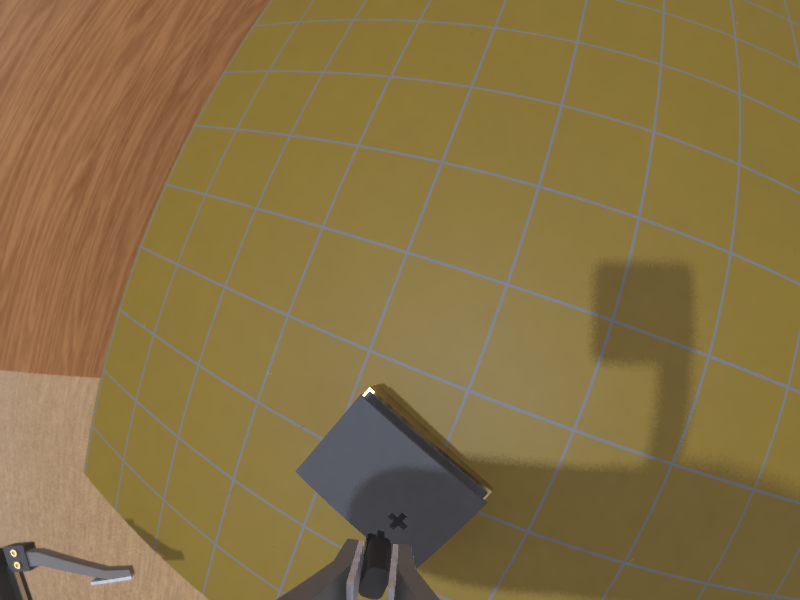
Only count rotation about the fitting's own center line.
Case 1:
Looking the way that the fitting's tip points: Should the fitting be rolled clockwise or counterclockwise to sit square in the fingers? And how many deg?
counterclockwise, 15°

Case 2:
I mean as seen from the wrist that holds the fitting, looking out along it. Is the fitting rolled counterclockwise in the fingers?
no
